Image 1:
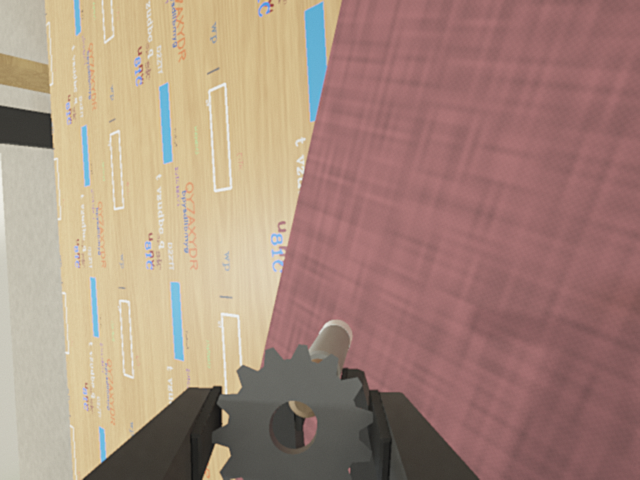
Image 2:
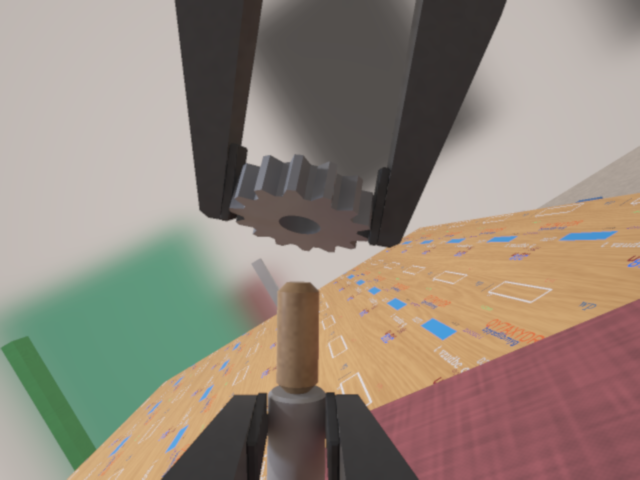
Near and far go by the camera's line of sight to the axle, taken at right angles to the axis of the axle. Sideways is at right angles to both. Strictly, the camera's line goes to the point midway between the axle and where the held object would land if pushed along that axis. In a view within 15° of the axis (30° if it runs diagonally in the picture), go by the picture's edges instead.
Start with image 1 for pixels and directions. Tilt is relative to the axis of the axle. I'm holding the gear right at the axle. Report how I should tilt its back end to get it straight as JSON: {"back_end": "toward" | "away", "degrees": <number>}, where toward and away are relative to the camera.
{"back_end": "away", "degrees": 21.5}
